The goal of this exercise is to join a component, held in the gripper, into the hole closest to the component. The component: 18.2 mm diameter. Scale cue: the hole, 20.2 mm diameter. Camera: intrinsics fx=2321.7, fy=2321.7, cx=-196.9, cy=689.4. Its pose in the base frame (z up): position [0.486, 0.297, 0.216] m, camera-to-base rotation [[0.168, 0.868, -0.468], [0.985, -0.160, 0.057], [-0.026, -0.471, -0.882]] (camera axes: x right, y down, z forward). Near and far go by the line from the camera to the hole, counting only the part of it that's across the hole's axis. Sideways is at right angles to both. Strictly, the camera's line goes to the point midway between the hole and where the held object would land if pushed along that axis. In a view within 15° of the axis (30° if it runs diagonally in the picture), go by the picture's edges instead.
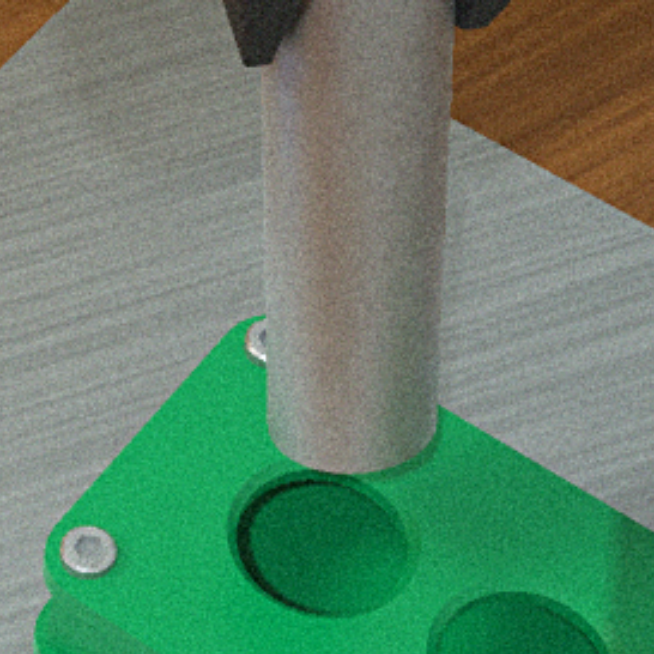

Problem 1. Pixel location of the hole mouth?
[323, 534]
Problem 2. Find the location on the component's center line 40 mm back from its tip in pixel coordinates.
[355, 99]
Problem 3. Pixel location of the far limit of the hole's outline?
[345, 467]
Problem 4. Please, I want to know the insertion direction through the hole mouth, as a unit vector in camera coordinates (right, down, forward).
[0.03, 0.47, 0.88]
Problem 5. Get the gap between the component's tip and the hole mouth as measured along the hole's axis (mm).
20.7 mm
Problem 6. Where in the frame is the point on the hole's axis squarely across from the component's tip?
[355, 435]
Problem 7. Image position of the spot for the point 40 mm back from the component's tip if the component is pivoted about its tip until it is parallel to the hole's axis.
[428, 181]
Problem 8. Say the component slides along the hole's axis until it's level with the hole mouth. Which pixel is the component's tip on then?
[319, 521]
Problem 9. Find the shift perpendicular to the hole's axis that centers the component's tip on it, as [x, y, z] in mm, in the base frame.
[1.9, 0.0, 0.0]
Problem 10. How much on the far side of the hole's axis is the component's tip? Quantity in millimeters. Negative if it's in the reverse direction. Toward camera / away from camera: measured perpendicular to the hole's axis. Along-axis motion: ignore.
1.6
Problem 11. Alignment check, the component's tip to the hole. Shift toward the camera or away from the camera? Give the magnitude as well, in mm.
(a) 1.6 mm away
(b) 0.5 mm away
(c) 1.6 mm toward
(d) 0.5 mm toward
c
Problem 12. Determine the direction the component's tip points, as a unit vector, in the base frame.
[0.33, 0.07, -0.94]
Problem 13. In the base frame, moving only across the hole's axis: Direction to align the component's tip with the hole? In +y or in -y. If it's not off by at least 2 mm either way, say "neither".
neither
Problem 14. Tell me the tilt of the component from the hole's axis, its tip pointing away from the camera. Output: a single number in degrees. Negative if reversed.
-15
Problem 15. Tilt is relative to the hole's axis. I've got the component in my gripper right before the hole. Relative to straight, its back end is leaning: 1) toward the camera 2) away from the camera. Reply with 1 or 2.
2
